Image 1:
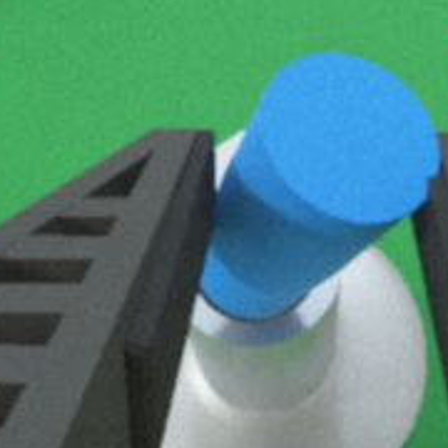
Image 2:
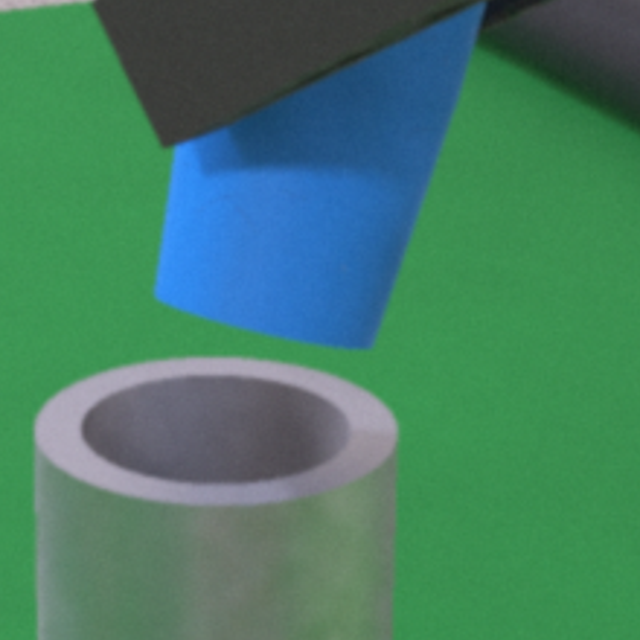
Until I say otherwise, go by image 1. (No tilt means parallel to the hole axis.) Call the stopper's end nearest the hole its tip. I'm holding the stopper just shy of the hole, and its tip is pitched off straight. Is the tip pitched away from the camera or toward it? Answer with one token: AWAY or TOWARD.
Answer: AWAY

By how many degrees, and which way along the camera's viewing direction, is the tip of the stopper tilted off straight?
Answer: 4° away from the camera

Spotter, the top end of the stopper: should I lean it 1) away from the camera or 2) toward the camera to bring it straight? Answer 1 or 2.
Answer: 1

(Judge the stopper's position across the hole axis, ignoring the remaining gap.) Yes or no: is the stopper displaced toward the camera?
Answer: Yes

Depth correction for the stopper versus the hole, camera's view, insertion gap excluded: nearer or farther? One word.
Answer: farther

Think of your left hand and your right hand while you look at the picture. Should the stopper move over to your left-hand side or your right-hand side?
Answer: It should move over to the right-hand side.

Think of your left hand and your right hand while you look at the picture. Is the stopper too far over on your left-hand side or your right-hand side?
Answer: It's too far over on the left-hand side.

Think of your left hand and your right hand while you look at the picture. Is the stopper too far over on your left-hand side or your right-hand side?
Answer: It's too far over on the left-hand side.

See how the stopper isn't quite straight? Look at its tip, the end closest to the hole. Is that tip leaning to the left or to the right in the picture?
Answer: Left

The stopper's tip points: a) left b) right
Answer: a

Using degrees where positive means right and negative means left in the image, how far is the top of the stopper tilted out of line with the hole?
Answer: 20°
